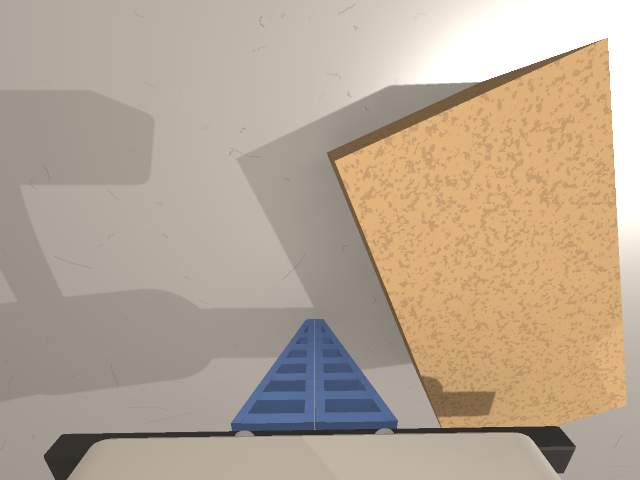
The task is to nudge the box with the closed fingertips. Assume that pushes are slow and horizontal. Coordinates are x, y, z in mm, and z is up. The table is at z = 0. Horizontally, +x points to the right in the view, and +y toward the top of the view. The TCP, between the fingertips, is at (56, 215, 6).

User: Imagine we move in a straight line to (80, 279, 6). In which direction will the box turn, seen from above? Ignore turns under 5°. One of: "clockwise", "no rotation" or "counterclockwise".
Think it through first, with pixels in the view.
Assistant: The push goes from (314, 327) to (383, 177).
In the view, it goes mostly up.
The center of mass is at (467, 271). Projected to the push's height, it's at (447, 254).
The push's line passes left of the center of mass.
Pushing up, left of the center of mass, turns it clockwise.
Answer: clockwise
